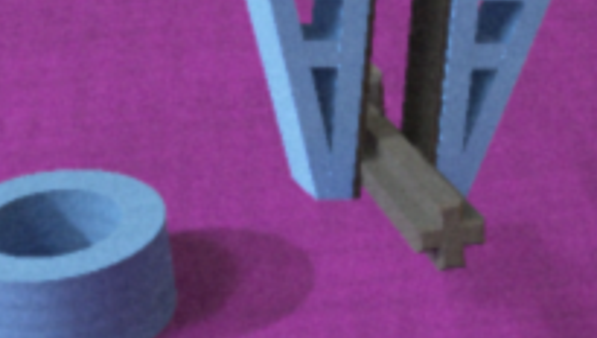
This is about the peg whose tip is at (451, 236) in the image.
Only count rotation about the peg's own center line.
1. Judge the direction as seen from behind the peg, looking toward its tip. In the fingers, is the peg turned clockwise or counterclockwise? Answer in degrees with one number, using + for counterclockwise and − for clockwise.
-9
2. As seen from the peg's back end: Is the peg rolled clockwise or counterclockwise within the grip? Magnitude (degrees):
9° clockwise
